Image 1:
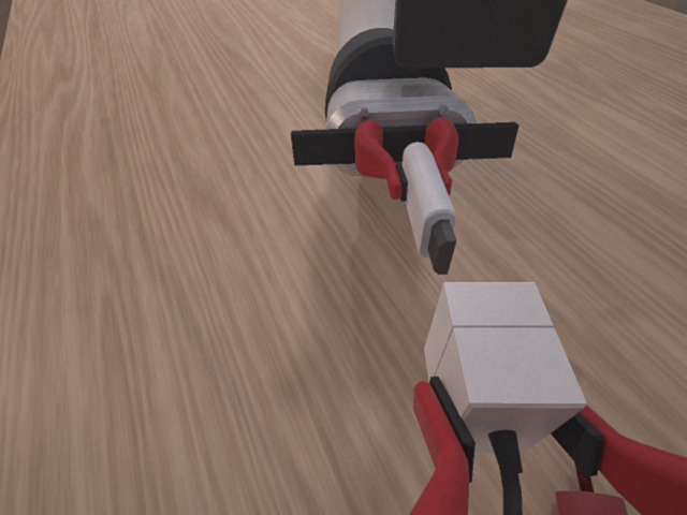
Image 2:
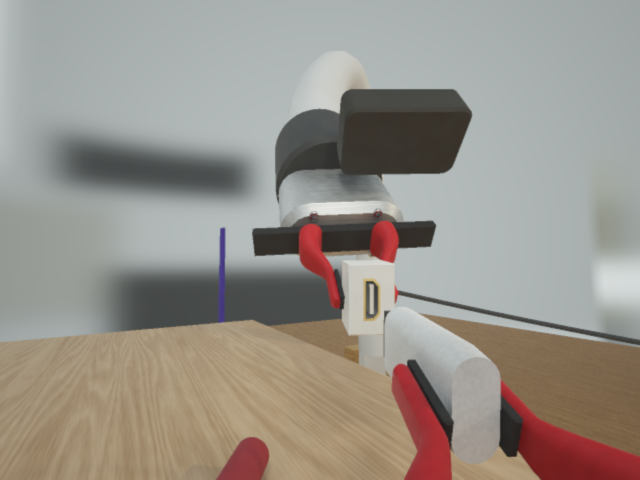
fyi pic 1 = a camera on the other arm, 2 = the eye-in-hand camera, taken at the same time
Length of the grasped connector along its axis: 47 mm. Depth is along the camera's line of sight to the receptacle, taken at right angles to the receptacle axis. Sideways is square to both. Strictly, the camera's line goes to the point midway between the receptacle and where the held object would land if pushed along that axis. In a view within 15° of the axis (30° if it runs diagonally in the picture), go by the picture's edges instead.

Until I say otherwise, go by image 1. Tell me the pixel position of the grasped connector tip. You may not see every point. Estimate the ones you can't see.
(444, 259)
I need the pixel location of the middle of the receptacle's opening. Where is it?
(471, 318)
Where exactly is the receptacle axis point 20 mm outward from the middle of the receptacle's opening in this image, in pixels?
(454, 252)
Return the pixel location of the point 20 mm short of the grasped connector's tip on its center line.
(429, 212)
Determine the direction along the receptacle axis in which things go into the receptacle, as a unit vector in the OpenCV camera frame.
[-0.02, 0.74, -0.67]
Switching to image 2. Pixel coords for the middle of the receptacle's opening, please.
(371, 299)
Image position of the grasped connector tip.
(390, 332)
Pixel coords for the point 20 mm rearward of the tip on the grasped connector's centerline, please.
(415, 355)
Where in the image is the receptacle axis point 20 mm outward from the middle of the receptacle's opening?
(384, 310)
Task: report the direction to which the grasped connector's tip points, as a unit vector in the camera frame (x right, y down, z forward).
[-0.11, -0.01, 0.99]
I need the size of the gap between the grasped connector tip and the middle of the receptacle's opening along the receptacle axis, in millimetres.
23.1
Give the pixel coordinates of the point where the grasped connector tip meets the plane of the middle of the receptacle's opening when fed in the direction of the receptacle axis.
(374, 315)
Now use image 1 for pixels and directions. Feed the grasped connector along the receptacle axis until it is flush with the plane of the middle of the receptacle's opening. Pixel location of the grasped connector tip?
(461, 332)
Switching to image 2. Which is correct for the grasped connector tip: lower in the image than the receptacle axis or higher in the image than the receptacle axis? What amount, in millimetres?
6.2 mm lower
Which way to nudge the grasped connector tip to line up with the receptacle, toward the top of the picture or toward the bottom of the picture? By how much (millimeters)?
6.2 mm up
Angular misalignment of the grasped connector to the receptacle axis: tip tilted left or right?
left
